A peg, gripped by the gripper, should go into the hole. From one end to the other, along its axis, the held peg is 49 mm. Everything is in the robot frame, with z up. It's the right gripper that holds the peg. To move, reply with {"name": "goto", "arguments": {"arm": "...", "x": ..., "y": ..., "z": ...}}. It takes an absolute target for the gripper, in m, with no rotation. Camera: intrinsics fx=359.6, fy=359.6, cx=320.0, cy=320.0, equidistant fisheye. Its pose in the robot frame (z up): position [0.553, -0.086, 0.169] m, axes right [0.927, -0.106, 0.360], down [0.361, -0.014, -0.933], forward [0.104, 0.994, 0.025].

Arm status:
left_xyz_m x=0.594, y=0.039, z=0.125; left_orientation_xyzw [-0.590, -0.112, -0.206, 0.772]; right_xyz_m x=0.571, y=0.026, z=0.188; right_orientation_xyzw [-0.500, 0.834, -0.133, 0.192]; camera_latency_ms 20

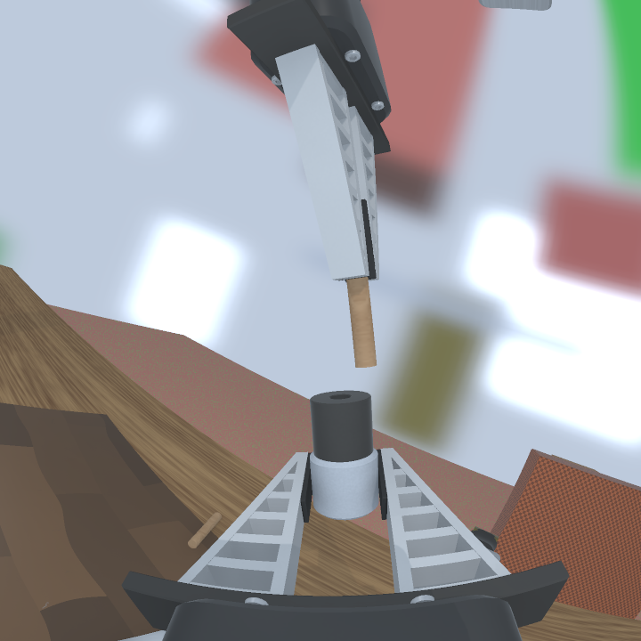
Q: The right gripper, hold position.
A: {"name": "goto", "arguments": {"arm": "right", "x": 0.571, "y": 0.026, "z": 0.188}}
